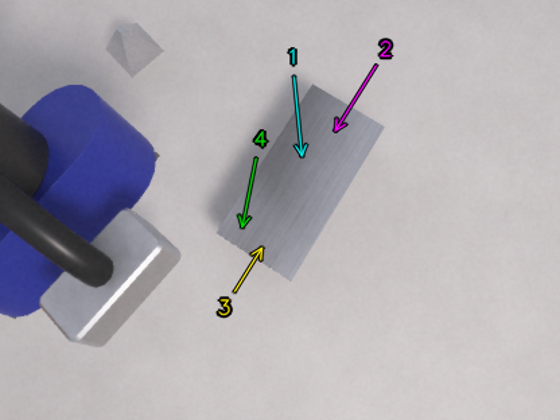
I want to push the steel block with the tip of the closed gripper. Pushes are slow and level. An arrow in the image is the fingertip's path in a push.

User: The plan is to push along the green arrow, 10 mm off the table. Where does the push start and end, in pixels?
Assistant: From (256, 158) to (242, 227)

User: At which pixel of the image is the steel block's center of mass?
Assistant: (301, 184)

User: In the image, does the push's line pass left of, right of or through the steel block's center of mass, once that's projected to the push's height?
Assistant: Left of it

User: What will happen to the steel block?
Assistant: It slides, and turns counterclockwise by about 10° (seen from above).
